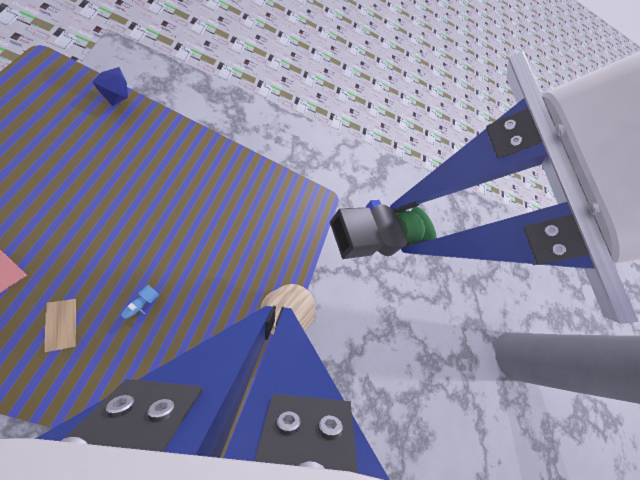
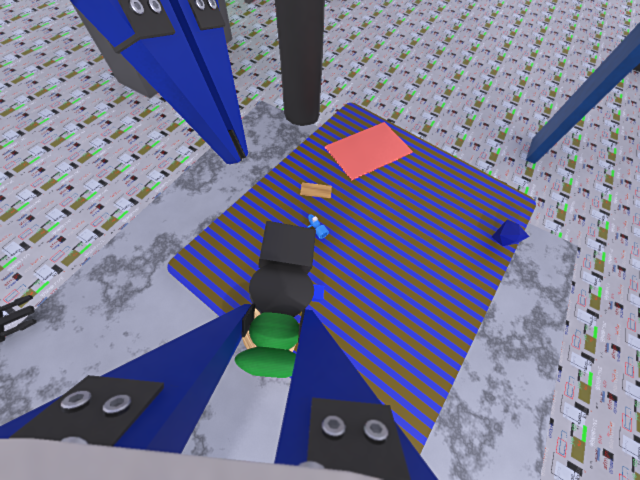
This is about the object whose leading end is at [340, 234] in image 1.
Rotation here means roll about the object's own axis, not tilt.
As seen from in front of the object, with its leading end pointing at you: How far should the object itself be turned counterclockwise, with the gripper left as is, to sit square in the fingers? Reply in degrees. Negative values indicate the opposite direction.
-12

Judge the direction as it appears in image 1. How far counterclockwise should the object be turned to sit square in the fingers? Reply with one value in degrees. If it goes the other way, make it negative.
-12

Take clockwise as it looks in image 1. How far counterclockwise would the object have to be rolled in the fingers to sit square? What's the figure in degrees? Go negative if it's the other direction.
-12

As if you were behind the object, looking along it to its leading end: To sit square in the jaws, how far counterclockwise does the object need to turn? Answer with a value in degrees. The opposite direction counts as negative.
12
